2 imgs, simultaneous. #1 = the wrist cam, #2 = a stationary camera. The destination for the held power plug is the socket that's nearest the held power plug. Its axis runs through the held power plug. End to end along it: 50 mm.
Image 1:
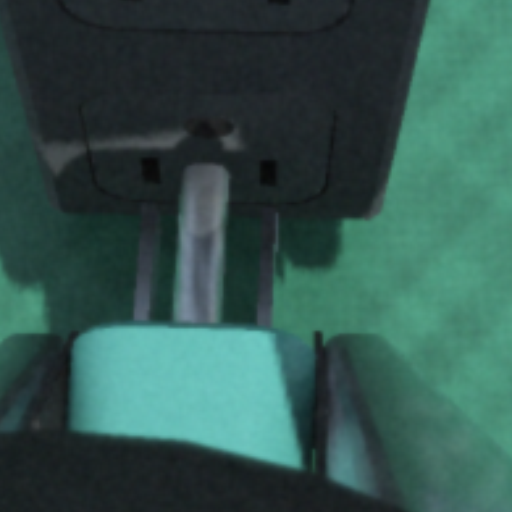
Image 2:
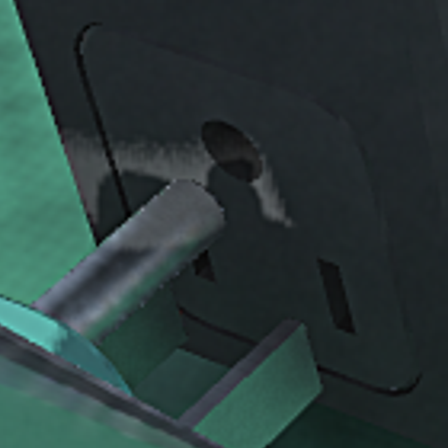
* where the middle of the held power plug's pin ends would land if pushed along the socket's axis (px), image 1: [209, 159]
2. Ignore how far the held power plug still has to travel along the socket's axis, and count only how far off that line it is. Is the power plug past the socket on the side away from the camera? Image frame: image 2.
Yes
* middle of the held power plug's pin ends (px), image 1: [208, 193]
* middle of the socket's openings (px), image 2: [250, 216]
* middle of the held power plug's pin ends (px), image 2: [222, 270]
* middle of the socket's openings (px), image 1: [209, 151]
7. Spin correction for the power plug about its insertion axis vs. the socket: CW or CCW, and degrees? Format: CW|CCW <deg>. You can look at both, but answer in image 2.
CW 2
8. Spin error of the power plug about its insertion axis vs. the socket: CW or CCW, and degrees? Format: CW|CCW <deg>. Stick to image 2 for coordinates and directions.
CCW 2
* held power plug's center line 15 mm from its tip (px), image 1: [200, 328]
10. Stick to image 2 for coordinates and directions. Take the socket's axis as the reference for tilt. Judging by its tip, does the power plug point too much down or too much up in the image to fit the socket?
down
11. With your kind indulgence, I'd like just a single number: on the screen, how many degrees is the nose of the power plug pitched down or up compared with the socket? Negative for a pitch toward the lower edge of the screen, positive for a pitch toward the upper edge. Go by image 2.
-2°
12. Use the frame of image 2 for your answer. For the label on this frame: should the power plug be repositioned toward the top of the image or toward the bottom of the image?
Top
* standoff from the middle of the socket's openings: 3.9 mm
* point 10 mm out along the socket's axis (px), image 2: [162, 302]
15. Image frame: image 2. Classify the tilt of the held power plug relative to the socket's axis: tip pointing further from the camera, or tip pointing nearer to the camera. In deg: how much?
0°
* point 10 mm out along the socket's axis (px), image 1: [206, 240]
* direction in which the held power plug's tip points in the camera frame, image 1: [0.03, -0.93, 0.37]
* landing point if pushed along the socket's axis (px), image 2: [256, 236]
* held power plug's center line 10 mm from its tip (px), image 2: [129, 354]
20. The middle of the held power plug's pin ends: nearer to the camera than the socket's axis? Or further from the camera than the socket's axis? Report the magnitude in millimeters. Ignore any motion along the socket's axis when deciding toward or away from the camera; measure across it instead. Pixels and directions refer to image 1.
further, 1.9 mm
